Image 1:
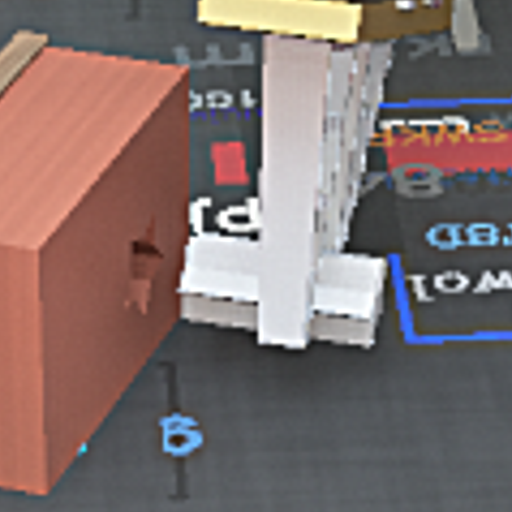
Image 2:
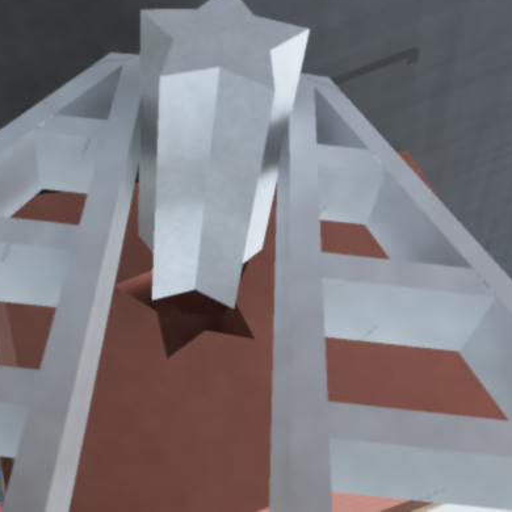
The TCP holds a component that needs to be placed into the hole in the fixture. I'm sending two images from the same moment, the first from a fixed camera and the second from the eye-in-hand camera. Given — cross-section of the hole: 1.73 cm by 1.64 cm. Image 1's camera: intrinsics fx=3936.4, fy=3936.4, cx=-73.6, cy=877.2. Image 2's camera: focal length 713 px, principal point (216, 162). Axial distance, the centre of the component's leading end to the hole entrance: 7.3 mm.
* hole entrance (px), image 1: (143, 267)
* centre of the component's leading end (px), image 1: (189, 272)
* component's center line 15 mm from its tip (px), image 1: (283, 286)
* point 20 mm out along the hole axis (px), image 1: (264, 287)
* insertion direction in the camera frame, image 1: [-0.92, -0.21, 0.34]
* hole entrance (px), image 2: (191, 292)
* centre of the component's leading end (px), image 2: (198, 258)
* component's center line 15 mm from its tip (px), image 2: (208, 164)
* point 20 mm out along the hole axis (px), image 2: (234, 182)
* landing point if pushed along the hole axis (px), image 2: (184, 294)
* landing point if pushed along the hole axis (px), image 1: (145, 264)
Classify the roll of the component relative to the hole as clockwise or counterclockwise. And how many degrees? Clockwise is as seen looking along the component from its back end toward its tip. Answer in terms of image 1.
24° clockwise
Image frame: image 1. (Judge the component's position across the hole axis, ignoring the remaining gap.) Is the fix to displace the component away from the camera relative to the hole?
No
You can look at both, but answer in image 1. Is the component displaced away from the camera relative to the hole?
Yes
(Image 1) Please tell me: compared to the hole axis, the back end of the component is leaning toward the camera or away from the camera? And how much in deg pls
9° away
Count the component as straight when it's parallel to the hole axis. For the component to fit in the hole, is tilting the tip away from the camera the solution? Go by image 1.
Yes
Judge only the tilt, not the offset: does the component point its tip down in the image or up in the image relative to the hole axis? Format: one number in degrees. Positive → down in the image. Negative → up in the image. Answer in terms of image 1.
+1
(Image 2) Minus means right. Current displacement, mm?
1 mm
